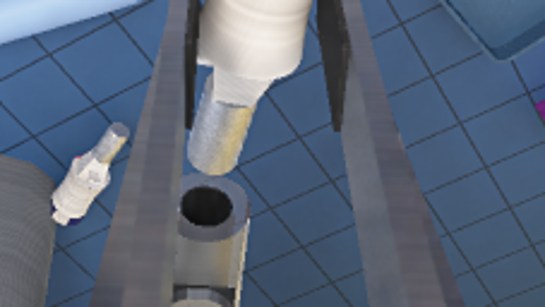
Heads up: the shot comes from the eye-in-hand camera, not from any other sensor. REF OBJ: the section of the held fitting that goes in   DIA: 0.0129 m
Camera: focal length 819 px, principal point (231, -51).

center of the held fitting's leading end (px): (211, 155)
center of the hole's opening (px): (206, 205)
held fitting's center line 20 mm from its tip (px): (229, 97)
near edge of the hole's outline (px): (204, 225)
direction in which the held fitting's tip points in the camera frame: [-0.22, 0.82, 0.53]
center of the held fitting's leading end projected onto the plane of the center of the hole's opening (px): (205, 228)
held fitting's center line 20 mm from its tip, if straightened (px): (217, 92)
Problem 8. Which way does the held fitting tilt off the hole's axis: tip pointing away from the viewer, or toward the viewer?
away
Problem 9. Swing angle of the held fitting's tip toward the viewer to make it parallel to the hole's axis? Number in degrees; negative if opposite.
3
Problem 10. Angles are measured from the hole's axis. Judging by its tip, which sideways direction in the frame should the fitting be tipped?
Right
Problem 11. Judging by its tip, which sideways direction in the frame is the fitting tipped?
Left
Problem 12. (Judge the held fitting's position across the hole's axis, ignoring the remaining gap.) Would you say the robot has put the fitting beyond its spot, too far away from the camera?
No
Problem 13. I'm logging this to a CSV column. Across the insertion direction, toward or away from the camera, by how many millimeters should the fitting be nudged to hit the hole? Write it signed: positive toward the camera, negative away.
-7.6
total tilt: 9°
